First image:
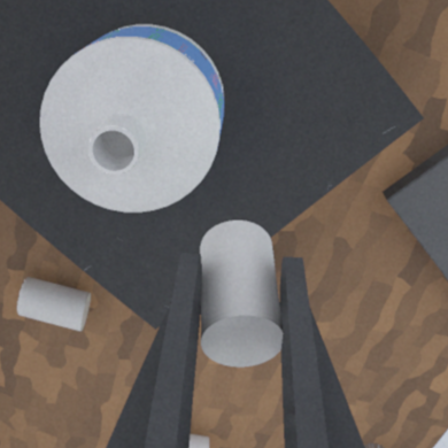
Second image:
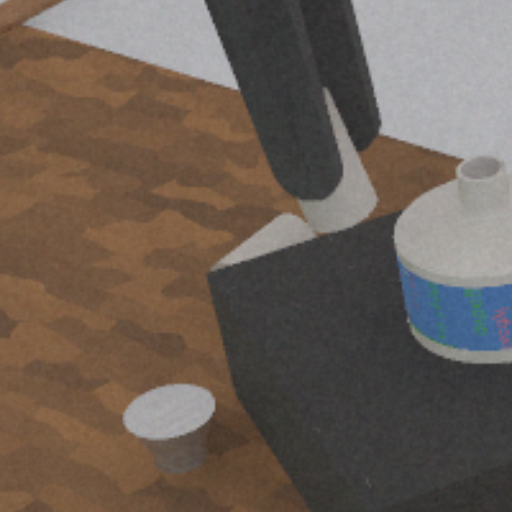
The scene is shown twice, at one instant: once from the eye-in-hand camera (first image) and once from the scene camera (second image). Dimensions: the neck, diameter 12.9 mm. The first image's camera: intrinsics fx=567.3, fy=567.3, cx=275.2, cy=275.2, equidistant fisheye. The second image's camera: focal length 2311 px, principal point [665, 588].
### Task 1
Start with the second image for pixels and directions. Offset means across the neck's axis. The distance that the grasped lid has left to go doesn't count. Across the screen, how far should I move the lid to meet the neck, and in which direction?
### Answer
36 mm to the right

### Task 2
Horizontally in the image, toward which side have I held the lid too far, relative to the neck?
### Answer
The left.

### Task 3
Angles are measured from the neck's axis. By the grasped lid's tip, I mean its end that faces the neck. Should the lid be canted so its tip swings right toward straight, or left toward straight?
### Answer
Left

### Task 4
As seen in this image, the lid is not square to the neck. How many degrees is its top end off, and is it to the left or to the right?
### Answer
13 degrees, to the left

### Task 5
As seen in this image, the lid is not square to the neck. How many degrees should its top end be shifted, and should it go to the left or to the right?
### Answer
13 degrees, to the right

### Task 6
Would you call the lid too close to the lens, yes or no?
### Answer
Yes

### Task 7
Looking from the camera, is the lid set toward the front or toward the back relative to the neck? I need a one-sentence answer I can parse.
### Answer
It is set toward the front.
